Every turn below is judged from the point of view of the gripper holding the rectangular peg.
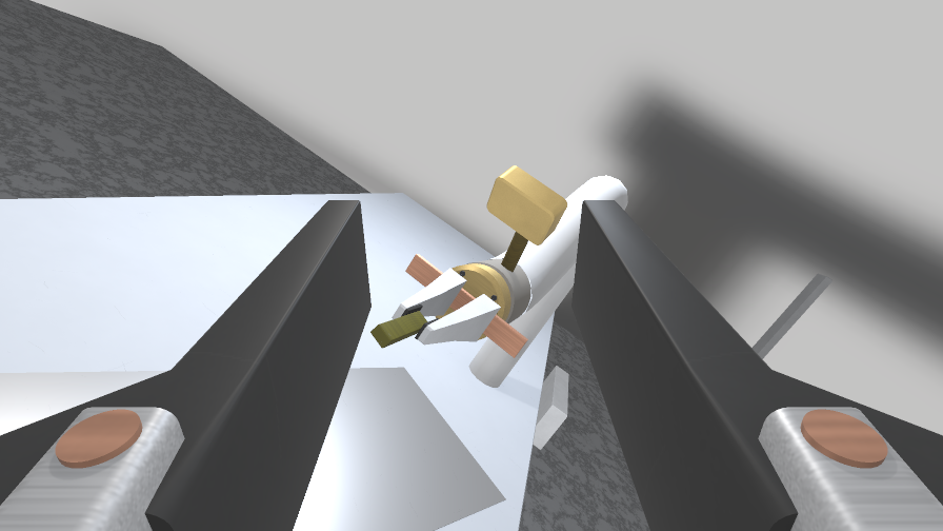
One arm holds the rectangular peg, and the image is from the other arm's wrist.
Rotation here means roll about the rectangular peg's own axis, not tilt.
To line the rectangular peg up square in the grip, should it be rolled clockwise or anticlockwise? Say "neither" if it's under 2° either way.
Clockwise
